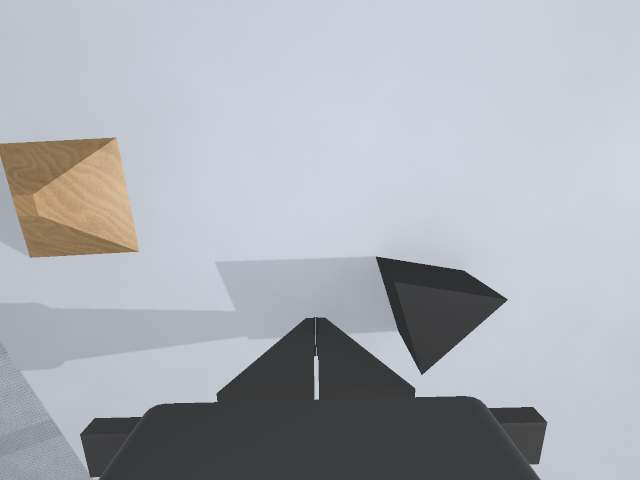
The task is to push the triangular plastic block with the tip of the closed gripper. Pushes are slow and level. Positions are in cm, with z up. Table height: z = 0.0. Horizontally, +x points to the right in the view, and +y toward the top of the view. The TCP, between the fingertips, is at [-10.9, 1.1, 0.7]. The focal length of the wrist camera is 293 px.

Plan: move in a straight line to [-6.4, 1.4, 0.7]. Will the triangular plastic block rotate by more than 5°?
Yes
